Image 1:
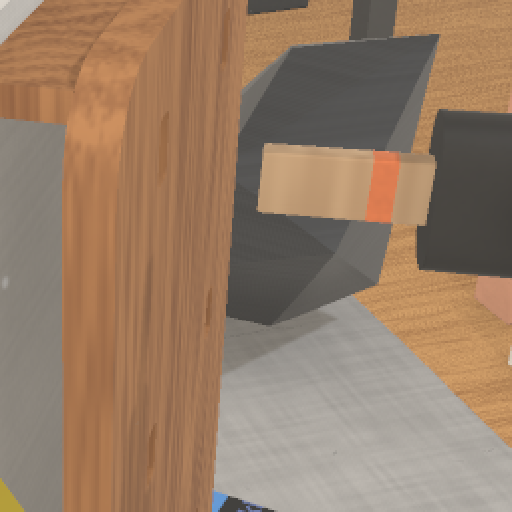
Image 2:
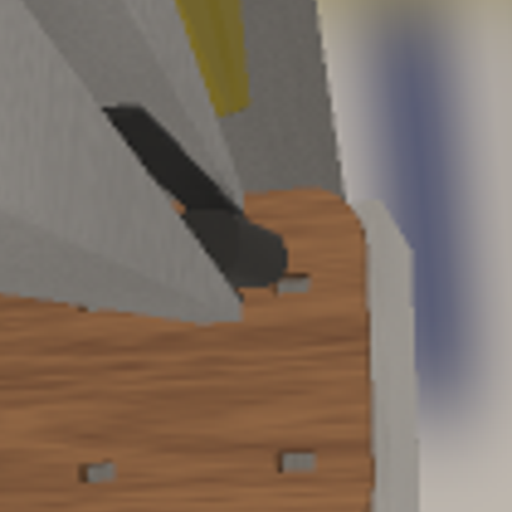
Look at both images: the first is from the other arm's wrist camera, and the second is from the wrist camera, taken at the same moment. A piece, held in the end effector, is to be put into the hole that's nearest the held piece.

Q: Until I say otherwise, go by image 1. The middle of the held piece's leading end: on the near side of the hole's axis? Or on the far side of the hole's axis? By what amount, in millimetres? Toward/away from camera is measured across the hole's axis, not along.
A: far side, 0.1 mm

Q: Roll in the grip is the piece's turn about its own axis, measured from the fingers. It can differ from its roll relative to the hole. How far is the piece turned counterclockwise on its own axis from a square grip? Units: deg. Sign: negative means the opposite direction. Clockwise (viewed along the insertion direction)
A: 0

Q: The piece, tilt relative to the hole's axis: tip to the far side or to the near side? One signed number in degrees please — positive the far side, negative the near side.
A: -8

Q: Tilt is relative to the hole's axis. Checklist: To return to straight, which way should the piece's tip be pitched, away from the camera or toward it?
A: The tip should be pitched 8° away from the camera.

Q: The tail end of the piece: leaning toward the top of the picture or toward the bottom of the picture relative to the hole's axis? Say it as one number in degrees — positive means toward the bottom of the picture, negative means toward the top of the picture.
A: -2
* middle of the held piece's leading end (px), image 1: (260, 177)
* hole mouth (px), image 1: (163, 149)
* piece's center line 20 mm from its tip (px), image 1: (503, 196)
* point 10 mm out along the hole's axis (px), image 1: (275, 161)
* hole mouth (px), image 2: (290, 283)
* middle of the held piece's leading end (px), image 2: (268, 268)
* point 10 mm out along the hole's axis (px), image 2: (275, 269)
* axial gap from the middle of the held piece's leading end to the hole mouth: 8.9 mm
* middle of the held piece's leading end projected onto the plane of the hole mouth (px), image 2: (281, 280)
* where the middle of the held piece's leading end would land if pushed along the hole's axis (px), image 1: (161, 166)
